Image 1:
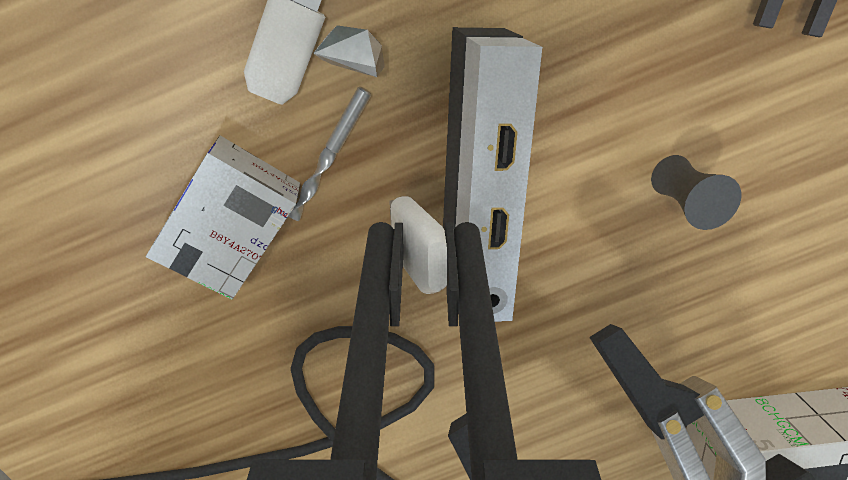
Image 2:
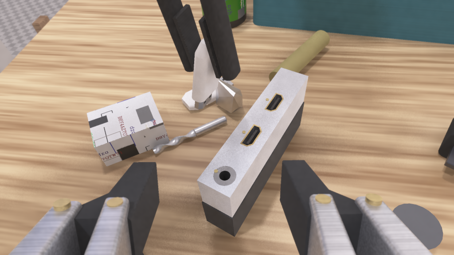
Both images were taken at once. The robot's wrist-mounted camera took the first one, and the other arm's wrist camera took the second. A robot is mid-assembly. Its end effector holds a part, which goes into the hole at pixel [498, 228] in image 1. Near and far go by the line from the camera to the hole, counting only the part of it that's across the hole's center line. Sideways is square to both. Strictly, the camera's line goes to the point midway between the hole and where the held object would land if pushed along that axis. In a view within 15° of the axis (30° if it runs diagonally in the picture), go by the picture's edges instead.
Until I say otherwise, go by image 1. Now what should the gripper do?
Tilt the part's rear end 11° left and 3° away from the camera, pivoting on its leading end. Turn it 2° clockwise, as seen from its rear end. Move the part 3.2 cm right and 1.9 cm away from the camera. Then slide it straight in.
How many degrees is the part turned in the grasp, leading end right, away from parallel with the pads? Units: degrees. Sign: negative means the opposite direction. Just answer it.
-16
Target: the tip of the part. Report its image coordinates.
(396, 219)
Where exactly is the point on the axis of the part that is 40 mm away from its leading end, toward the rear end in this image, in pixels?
(431, 259)
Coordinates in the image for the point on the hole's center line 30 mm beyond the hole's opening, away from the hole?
(521, 268)
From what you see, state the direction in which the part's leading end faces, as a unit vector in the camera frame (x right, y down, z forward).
[-0.28, -0.31, 0.91]
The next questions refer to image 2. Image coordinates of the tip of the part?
(203, 102)
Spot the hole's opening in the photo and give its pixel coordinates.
(252, 135)
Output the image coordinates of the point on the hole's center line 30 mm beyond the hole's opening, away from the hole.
(252, 97)
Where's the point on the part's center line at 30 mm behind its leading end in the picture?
(208, 63)
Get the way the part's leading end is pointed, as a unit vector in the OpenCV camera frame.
[-0.14, 0.65, 0.75]
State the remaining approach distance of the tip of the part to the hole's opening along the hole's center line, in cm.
0.4 cm
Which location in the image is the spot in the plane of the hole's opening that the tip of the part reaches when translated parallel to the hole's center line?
(204, 107)
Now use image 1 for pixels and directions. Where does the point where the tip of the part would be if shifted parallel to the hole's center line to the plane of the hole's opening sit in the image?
(395, 215)
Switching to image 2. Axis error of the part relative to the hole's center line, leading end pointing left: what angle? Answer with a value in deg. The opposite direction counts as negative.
11
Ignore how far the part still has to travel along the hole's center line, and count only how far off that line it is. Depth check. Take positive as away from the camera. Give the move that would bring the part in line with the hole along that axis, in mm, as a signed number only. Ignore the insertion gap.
-26
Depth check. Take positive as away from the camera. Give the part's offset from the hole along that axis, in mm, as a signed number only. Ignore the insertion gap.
+26
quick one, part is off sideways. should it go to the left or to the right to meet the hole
to the right
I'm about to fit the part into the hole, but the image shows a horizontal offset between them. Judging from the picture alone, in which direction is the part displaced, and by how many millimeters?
Left, 26 mm.
